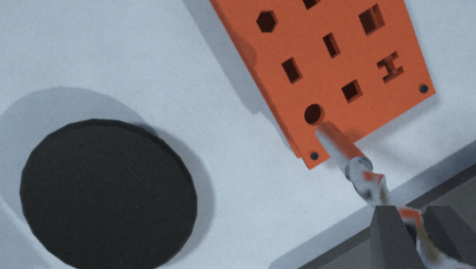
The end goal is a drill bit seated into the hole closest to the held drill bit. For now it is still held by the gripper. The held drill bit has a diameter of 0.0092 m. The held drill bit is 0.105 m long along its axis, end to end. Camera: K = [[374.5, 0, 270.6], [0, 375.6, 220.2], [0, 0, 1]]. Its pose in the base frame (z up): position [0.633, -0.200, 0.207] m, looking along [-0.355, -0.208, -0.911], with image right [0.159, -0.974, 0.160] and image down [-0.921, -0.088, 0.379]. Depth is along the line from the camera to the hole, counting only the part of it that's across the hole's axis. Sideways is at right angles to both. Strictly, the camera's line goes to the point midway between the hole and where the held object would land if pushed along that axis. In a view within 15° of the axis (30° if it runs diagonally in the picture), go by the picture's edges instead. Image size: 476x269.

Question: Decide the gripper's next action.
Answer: Swing the drill bit's back end 6.6 deg up in the image, pivoting on its leading end. Shift the drill bit 4.3 mm up in the image and 1.3 mm away from the camera. Then push it straight in.
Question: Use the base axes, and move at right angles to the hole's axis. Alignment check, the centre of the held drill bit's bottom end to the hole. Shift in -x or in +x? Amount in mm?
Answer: +x, 3.8 mm
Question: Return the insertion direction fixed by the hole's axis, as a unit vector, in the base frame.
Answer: [0.00, 0.00, -1.00]
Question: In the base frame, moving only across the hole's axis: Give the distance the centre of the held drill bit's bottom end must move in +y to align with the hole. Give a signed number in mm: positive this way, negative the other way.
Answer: -2.5
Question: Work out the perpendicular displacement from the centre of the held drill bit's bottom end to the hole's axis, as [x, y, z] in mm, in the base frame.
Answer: [3.8, -2.5, 0.0]
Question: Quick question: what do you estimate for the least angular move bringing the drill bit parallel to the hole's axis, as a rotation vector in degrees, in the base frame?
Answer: [2, 6, 0]
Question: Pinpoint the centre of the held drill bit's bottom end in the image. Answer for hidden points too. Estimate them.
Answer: [325, 131]
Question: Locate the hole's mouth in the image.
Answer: [314, 114]
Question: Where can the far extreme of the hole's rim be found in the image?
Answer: [323, 119]
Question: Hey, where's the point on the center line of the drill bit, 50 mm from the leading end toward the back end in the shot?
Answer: [362, 174]
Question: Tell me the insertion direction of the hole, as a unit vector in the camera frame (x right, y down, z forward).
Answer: [-0.16, -0.38, 0.91]
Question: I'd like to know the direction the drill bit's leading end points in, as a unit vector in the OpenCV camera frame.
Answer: [-0.10, -0.47, 0.88]
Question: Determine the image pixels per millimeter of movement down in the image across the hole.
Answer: 2.1
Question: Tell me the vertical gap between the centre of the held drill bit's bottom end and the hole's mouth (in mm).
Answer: 29.0 mm
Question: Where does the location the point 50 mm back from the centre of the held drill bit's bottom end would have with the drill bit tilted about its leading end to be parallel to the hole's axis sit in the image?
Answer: [373, 158]
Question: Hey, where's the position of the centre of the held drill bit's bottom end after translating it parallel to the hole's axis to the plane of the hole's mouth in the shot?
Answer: [308, 121]
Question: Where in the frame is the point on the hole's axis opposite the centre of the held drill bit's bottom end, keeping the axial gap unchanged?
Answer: [332, 123]
